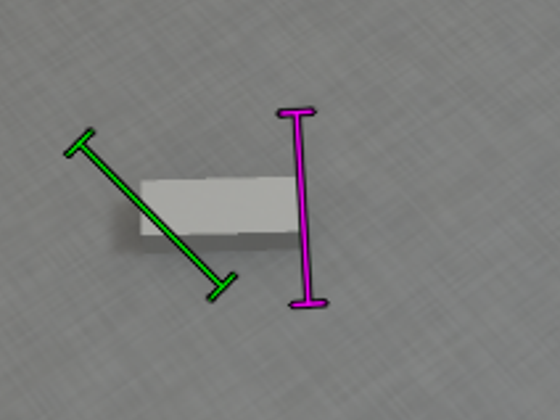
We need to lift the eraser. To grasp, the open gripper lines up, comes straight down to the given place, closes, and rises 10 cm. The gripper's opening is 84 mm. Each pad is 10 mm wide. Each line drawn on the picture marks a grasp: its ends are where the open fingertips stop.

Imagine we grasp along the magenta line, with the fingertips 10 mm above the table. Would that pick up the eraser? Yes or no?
Yes
